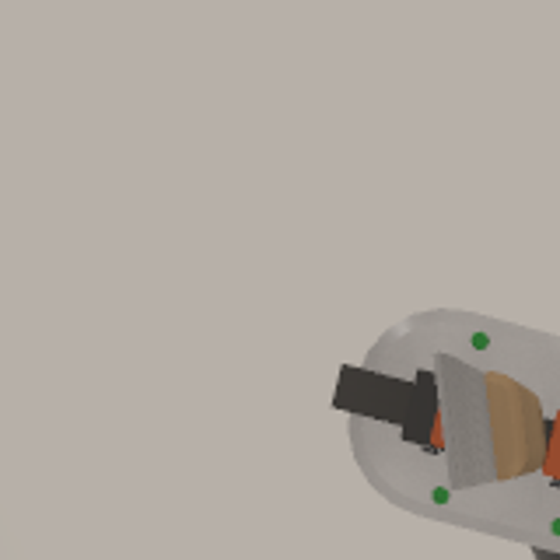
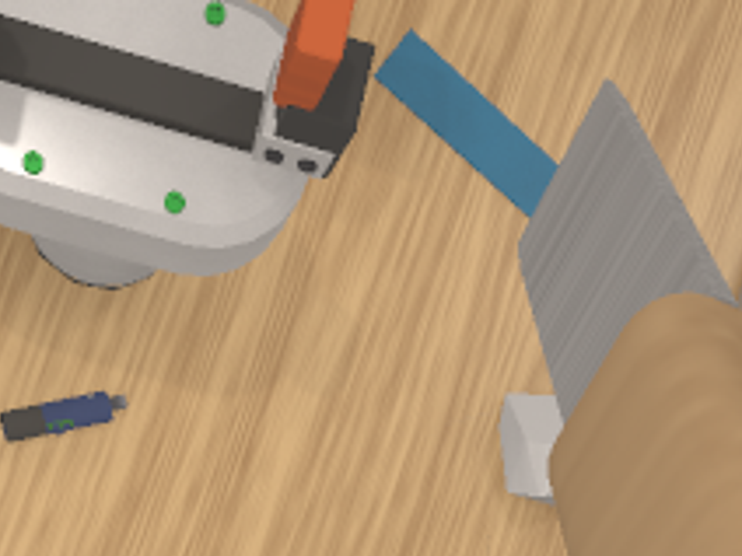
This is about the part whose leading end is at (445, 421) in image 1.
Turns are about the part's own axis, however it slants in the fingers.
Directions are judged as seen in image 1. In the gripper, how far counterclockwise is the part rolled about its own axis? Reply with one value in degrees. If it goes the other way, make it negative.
22
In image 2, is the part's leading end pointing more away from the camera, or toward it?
away
